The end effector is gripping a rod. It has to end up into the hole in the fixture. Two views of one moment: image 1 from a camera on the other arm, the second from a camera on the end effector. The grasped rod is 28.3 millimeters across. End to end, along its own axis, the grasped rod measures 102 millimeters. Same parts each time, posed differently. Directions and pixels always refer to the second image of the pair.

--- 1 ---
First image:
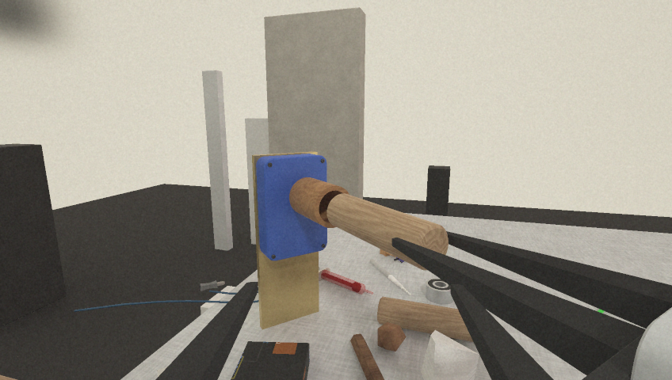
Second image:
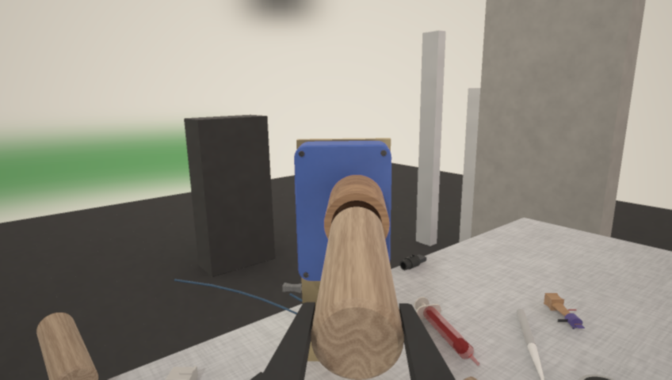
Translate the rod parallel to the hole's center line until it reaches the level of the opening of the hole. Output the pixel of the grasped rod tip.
[356, 224]

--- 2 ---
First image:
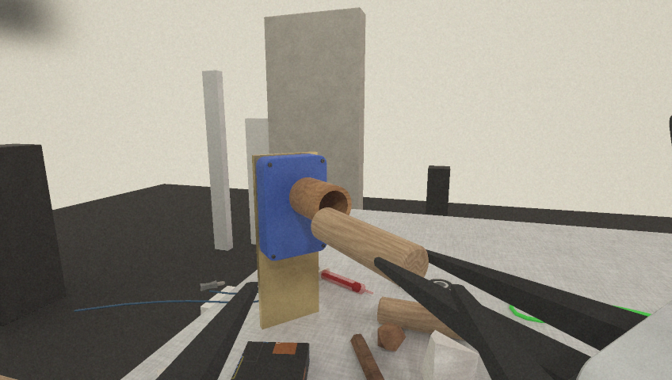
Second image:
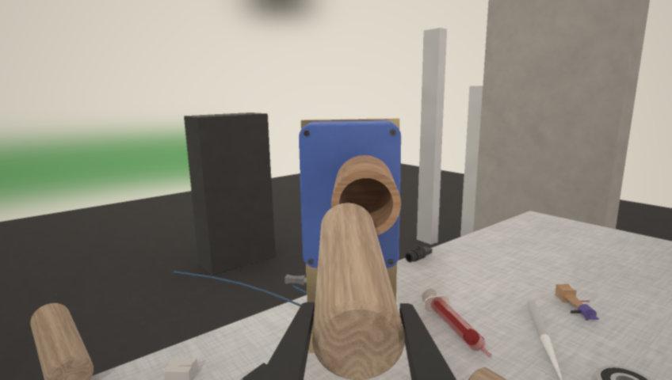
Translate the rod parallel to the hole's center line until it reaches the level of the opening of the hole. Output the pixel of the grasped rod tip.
[347, 226]
